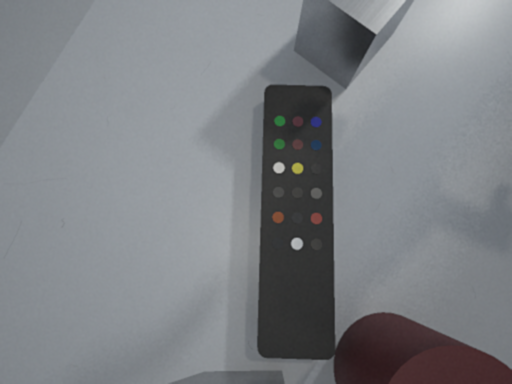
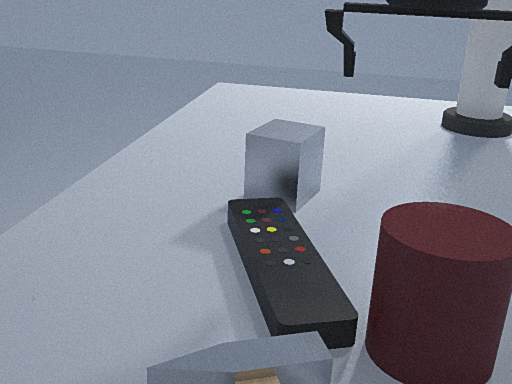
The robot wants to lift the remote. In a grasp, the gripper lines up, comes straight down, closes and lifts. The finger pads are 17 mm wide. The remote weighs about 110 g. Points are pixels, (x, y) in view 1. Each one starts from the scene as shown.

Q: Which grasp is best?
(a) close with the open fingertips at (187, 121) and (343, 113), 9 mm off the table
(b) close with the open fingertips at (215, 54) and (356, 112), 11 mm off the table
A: (a)

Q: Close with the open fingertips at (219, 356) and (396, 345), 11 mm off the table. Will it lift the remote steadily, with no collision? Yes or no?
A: No

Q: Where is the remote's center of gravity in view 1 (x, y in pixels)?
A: (295, 213)

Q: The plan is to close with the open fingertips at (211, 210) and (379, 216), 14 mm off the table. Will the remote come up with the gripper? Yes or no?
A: Yes

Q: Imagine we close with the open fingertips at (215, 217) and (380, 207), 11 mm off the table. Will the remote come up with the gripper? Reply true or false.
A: true

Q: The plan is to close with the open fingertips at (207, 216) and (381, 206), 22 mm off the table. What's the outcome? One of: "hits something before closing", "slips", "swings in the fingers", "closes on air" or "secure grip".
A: closes on air

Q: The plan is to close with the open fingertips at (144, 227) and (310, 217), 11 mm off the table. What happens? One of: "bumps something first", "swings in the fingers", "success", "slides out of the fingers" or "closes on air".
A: bumps something first

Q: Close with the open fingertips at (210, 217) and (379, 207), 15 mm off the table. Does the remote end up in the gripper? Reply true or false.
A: true

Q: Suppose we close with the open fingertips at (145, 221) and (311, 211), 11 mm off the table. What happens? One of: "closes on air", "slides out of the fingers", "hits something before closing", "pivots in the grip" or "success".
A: hits something before closing
